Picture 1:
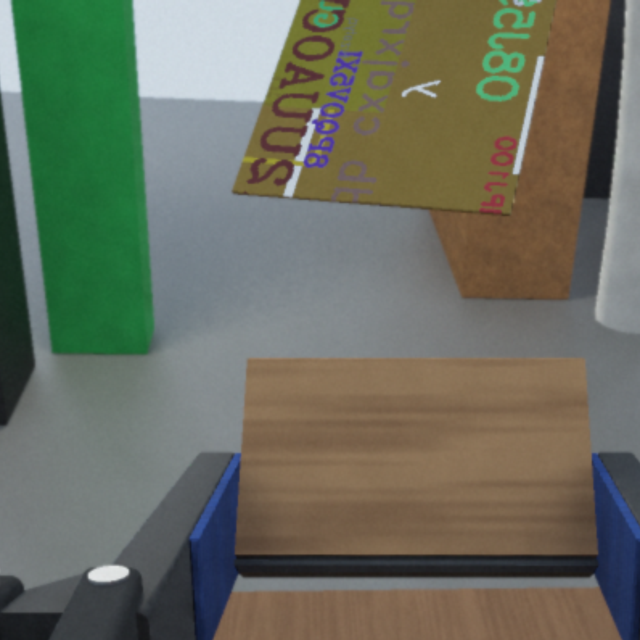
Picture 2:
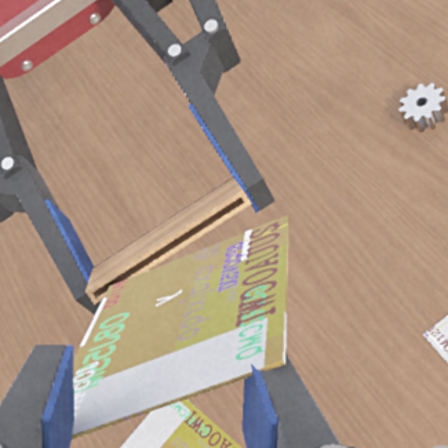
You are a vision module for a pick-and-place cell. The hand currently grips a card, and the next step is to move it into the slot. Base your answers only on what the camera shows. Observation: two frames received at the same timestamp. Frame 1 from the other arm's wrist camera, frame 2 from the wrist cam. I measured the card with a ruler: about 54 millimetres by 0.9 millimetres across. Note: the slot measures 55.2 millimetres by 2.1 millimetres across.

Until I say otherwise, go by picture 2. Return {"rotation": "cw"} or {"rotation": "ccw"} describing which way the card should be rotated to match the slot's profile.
{"rotation": "ccw"}
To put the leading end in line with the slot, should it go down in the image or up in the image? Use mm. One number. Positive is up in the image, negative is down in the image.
-4.8
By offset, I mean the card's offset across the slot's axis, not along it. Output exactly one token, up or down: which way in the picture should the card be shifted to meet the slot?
down
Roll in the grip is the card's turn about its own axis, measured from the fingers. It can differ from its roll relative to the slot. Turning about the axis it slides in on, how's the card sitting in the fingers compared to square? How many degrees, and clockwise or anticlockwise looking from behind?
26 degrees anticlockwise
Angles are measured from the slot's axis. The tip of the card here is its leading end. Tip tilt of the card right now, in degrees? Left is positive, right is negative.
-8°
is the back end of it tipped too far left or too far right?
left
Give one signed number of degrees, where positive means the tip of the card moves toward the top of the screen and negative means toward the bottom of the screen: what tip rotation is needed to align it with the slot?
-10
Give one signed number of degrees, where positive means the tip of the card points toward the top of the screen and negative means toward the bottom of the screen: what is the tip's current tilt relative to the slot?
10
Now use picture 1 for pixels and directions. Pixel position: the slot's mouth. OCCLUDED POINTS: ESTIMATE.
(415, 363)
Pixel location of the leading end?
(367, 204)
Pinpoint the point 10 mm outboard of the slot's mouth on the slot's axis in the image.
(415, 313)
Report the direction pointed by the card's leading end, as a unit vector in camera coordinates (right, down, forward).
[-0.21, 0.88, -0.42]
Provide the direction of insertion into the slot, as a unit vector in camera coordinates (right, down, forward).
[0.00, 0.93, -0.37]
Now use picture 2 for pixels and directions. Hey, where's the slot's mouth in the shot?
(167, 248)
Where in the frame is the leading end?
(197, 252)
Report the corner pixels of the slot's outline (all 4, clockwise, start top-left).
(92, 292), (240, 197), (244, 203), (96, 298)
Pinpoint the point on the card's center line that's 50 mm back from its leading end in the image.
(174, 329)
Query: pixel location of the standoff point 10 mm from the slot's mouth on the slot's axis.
(168, 254)
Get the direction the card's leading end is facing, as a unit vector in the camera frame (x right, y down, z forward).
[0.11, -0.41, 0.90]
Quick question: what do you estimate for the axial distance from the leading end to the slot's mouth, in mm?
33.2 mm
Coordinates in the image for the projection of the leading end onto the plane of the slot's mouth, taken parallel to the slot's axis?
(192, 232)
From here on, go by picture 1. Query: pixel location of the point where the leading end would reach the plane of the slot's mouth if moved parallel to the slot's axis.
(364, 364)
